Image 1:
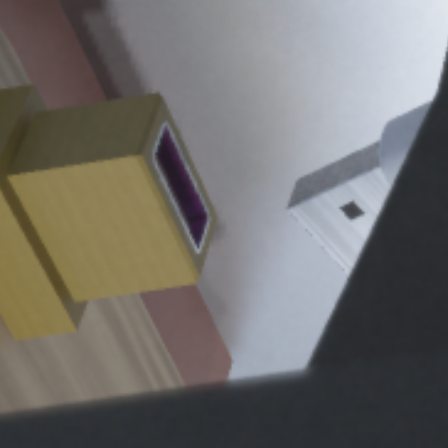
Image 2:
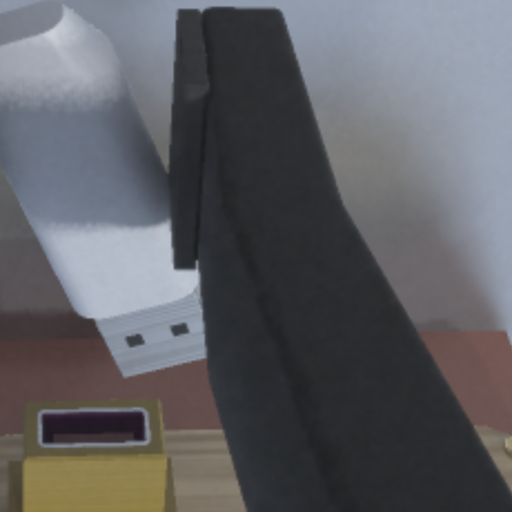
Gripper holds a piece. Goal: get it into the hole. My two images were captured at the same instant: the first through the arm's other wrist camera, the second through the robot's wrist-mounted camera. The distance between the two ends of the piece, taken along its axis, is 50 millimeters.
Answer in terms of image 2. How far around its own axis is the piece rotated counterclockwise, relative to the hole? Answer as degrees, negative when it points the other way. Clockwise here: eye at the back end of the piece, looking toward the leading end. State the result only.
-2

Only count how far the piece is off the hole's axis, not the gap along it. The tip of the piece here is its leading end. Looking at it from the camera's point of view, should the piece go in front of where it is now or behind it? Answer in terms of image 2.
front

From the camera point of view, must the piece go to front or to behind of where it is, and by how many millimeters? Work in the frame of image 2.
To front, 1.0 mm

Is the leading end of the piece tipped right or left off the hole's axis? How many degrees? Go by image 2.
Right, 20°

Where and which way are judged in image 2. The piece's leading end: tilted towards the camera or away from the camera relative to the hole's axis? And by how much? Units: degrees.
Away, 5°
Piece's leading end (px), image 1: (327, 234)
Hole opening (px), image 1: (181, 187)
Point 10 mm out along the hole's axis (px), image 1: (280, 172)
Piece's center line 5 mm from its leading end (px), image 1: (367, 215)
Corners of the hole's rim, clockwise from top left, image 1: (165, 123), (208, 216), (197, 250), (153, 156)
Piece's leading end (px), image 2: (171, 352)
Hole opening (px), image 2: (93, 427)
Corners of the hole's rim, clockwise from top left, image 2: (41, 413), (143, 411), (146, 442), (42, 444)
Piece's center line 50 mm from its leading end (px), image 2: (17, 25)
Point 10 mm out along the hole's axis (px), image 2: (95, 367)
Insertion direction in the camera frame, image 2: [-0.01, 0.86, 0.52]
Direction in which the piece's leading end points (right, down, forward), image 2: [0.33, 0.78, 0.53]
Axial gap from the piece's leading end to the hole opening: 12.0 mm
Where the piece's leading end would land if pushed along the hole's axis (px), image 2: (167, 425)
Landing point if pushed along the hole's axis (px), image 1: (212, 251)

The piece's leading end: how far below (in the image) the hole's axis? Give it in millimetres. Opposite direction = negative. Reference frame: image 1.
6.7

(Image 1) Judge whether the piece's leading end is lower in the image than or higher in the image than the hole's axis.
Lower
